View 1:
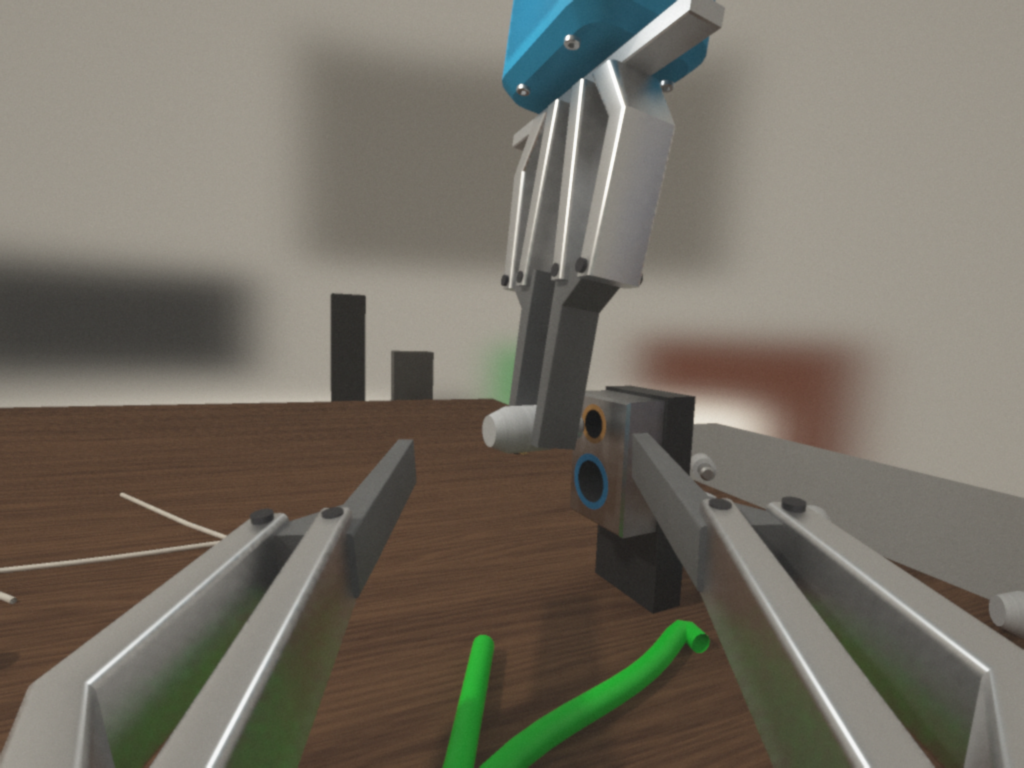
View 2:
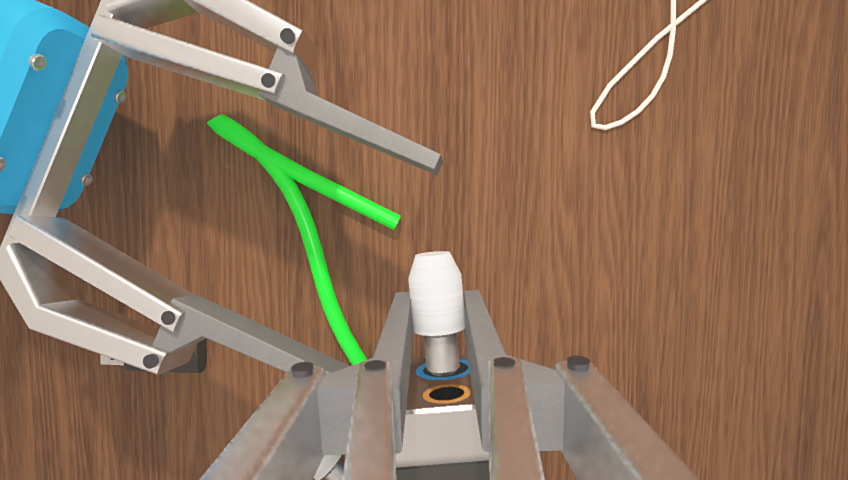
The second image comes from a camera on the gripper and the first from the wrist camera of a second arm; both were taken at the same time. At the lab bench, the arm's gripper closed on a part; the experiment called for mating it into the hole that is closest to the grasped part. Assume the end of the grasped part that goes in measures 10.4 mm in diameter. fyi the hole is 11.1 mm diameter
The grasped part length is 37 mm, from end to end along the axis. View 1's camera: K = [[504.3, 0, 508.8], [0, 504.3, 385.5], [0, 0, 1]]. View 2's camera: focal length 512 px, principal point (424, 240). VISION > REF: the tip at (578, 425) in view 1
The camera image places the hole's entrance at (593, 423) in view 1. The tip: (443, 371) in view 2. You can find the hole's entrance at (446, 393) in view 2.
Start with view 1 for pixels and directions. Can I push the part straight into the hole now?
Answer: Yes. It's lined up and straight, so guide it straight in.
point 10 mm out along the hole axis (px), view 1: (571, 425)
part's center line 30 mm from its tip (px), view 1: (508, 429)
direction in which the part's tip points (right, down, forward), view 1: [0.88, -0.02, 0.47]
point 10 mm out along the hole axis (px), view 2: (443, 362)
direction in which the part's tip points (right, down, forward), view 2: [0.09, 0.99, 0.09]
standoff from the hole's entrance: 7.1 mm
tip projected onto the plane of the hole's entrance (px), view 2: (445, 393)
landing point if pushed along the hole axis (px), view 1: (594, 424)

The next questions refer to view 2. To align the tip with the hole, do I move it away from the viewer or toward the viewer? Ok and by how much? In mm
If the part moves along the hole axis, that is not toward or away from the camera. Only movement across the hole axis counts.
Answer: toward, 0.1 mm
